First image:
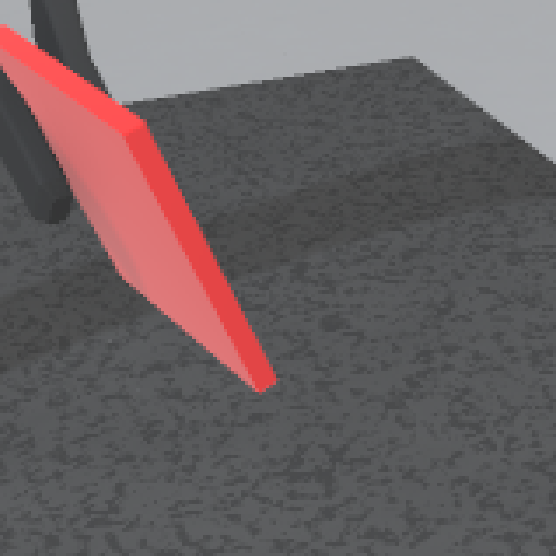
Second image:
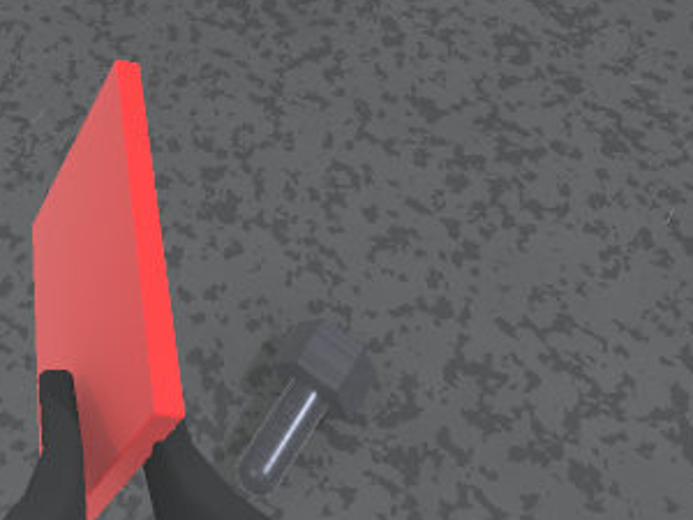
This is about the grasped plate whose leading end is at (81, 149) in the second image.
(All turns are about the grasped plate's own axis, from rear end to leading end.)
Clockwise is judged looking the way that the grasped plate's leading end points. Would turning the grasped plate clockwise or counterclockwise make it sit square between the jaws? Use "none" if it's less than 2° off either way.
counterclockwise
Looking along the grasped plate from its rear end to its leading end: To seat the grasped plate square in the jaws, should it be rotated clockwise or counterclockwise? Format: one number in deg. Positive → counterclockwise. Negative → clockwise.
+17
